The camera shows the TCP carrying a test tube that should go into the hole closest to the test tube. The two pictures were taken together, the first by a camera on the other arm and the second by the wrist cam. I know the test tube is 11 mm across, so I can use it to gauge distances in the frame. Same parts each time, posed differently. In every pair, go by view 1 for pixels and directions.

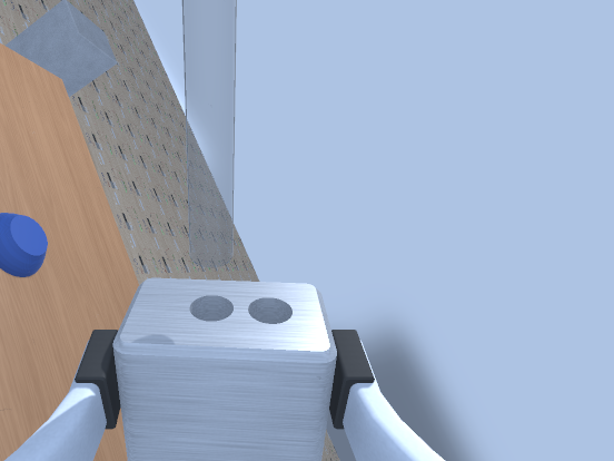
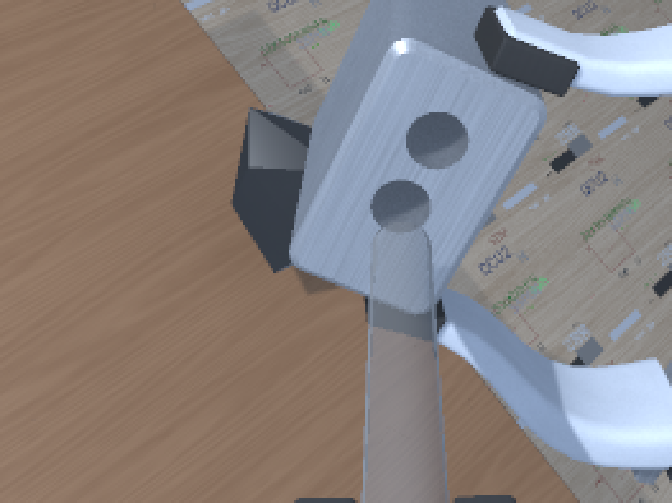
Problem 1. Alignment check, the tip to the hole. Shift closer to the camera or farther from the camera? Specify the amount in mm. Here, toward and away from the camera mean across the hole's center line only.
0 mm
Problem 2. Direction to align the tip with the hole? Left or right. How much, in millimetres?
0 mm
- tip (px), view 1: (211, 258)
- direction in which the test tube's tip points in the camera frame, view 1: [-0.01, 0.91, 0.41]

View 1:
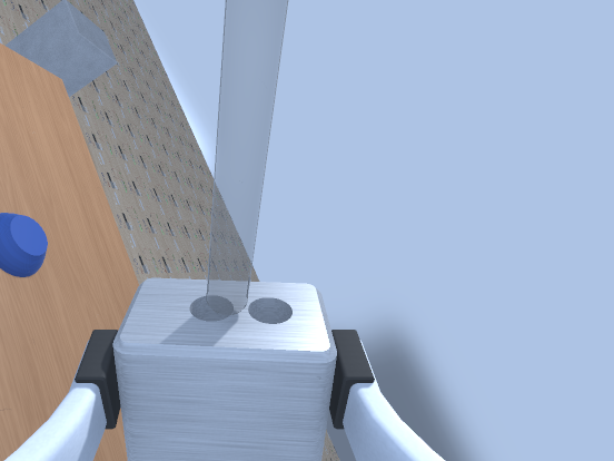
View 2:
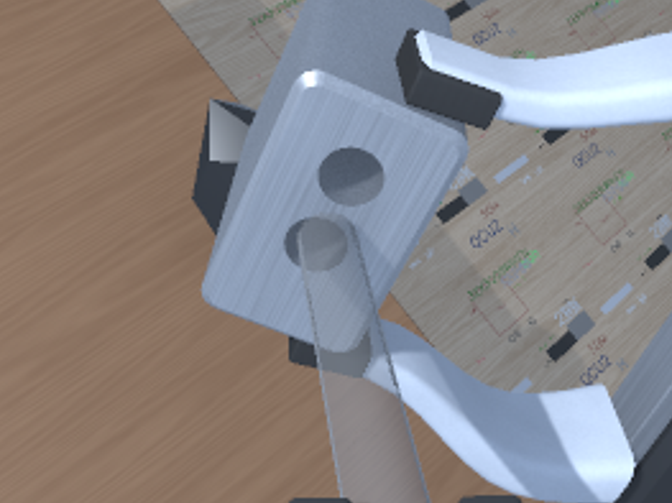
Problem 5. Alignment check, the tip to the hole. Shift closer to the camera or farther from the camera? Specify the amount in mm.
1 mm farther
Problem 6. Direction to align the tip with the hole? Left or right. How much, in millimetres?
4 mm left
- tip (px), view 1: (226, 301)
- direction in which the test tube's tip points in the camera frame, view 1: [-0.07, 0.83, 0.55]

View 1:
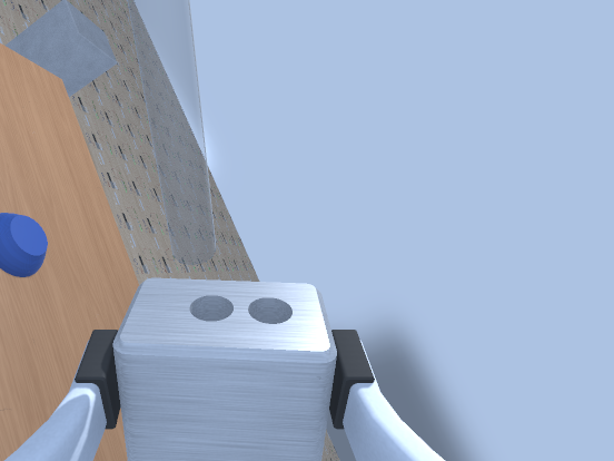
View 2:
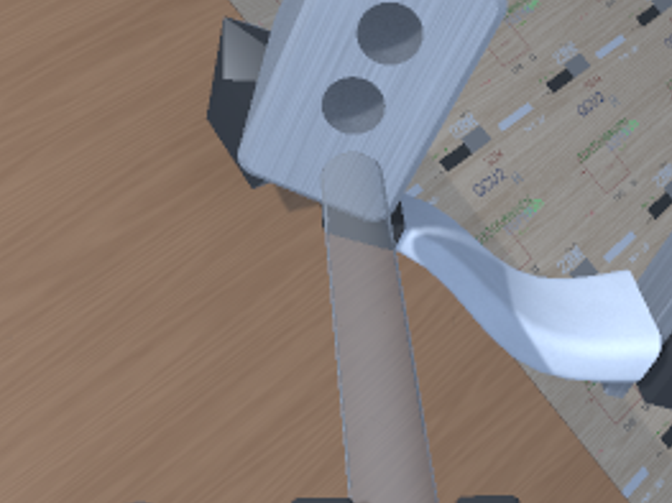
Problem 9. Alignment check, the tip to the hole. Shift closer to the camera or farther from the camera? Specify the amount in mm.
2 mm farther
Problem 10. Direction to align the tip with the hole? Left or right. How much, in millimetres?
4 mm right
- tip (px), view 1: (194, 252)
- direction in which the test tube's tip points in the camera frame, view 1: [0.08, 0.84, 0.54]
